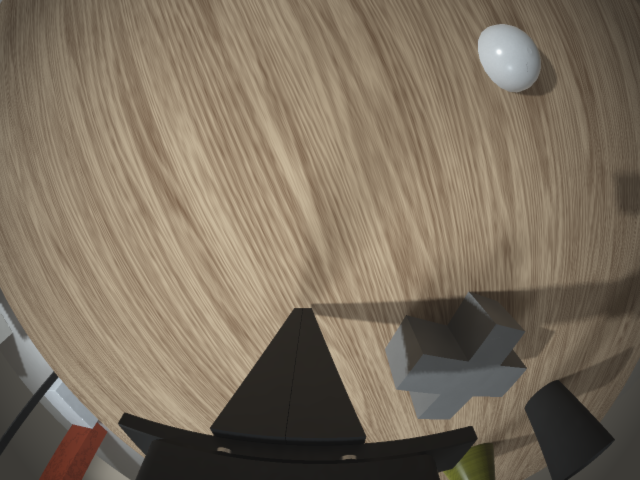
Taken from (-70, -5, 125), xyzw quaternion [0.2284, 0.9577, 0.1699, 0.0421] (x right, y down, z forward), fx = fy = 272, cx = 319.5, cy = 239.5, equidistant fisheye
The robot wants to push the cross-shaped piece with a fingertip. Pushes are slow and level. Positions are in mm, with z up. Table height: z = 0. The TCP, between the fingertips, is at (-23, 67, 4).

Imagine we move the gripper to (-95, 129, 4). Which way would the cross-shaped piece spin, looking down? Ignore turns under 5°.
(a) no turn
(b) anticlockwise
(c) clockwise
c

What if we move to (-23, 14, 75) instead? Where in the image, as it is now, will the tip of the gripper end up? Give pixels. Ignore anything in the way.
(188, 317)

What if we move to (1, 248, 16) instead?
(374, 460)

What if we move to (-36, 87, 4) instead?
(339, 329)

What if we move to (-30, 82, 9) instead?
(327, 333)

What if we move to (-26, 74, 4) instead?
(313, 319)

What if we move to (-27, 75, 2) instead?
(316, 317)
